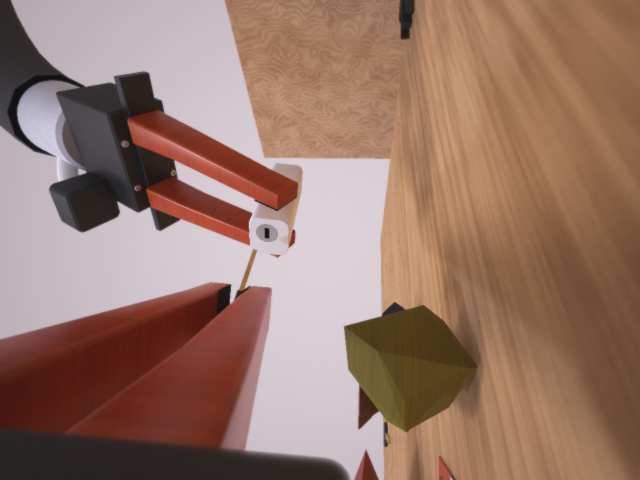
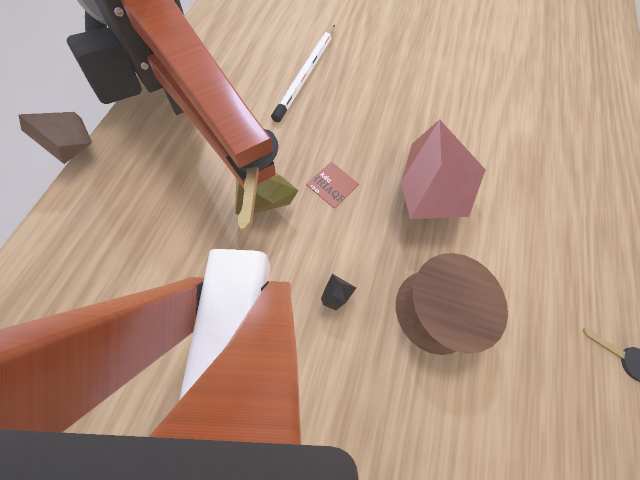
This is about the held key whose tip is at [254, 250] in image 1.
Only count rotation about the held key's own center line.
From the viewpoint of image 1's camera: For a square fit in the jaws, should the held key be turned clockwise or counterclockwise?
Counterclockwise
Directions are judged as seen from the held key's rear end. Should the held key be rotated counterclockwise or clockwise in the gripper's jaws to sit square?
Counterclockwise
